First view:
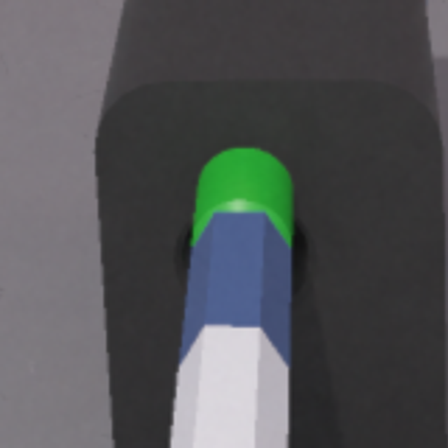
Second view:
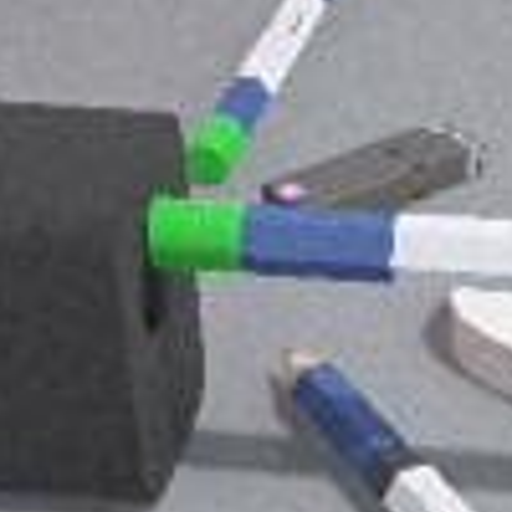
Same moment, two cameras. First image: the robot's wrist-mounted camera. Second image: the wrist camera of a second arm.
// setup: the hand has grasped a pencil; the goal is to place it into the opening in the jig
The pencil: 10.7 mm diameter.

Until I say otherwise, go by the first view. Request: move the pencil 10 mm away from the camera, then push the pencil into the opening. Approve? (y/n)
Yes. It's already straight, so go ahead.
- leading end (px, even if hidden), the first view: (245, 186)
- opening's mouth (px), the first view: (245, 261)
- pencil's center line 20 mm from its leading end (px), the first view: (239, 275)
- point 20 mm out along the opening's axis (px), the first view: (240, 354)
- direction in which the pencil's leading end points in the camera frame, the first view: [0.12, -0.30, 0.95]
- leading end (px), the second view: (151, 232)
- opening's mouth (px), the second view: (156, 288)
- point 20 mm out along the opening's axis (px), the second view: (281, 297)
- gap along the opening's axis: 0 mm
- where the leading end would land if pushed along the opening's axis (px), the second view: (150, 232)
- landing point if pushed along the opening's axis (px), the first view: (245, 186)
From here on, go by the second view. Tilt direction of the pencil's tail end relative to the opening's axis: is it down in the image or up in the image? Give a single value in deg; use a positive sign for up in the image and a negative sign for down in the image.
0
